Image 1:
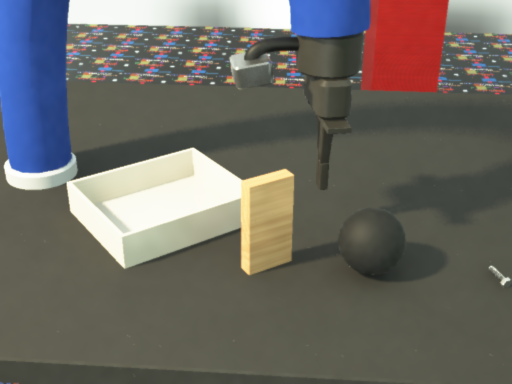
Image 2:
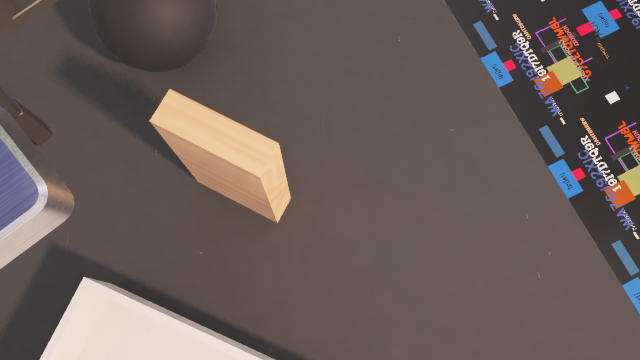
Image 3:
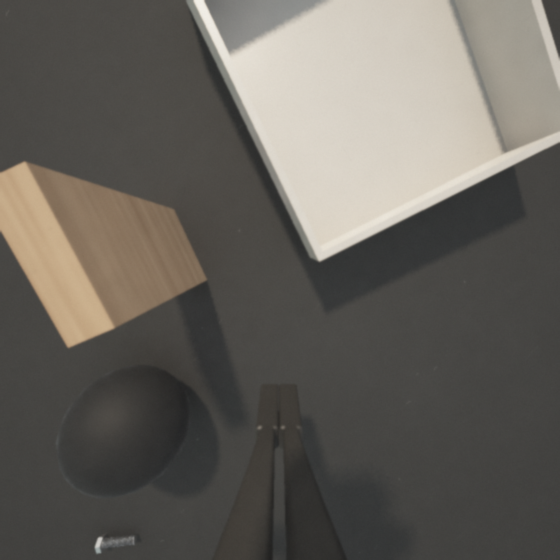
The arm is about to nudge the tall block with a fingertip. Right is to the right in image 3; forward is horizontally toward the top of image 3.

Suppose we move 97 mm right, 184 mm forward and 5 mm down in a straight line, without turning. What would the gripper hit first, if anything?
Nothing
